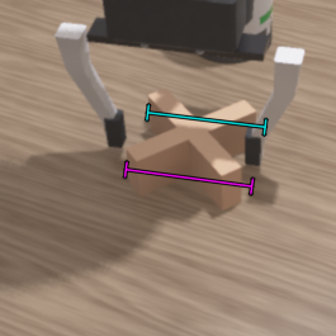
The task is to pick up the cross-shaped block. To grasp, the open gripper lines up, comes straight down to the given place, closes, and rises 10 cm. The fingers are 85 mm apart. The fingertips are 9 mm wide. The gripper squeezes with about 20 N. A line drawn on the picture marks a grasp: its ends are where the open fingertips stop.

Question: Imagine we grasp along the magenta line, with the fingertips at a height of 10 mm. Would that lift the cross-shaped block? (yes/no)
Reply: yes
